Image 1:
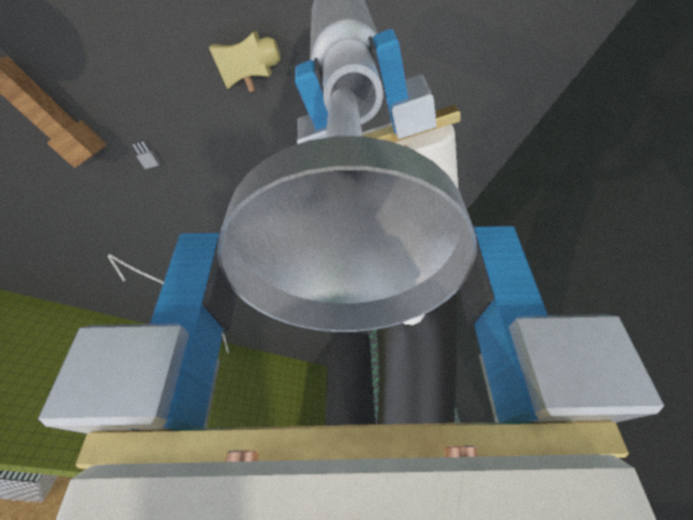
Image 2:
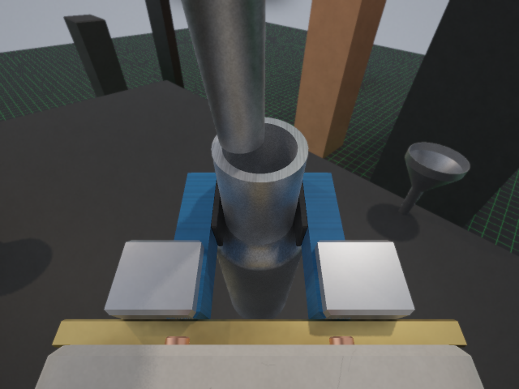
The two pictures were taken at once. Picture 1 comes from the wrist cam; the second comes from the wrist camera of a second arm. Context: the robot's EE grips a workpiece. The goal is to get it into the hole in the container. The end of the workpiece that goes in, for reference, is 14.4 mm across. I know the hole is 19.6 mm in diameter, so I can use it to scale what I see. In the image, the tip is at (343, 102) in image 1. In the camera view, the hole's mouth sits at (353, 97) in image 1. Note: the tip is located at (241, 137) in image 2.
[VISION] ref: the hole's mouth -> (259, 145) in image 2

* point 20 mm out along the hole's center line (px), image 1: (357, 119)
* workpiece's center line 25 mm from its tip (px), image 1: (343, 133)
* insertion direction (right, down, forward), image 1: [-0.06, -0.75, 0.66]
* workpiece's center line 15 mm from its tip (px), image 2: (234, 80)
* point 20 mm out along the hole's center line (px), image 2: (260, 67)
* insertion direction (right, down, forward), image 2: [0.00, 0.61, 0.79]
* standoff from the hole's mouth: 2.4 mm
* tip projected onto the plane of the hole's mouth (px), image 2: (242, 145)
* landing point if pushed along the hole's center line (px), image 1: (342, 100)
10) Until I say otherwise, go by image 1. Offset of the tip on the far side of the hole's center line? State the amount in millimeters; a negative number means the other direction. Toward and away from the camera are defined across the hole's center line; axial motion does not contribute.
0.5
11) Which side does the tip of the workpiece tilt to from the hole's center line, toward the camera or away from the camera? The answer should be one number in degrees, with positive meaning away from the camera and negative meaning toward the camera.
-1.0
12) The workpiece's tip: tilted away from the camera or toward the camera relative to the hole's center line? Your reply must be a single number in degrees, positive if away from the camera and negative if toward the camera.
-1.0
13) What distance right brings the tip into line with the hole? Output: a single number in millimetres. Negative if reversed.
4.6
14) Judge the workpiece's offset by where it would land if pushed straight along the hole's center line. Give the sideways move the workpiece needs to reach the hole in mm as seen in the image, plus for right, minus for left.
+4.6 mm
